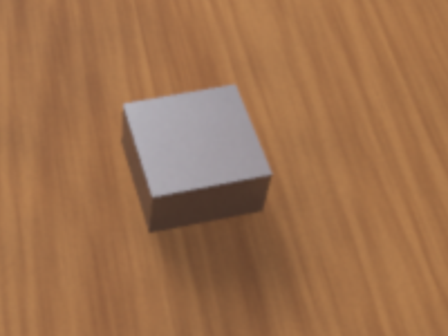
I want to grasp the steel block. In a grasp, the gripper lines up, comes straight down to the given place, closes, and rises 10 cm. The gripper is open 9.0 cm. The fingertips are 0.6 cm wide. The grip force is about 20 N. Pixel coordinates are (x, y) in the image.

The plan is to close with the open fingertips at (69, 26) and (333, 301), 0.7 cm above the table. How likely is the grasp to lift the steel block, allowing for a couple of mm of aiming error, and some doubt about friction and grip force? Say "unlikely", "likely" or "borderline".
likely
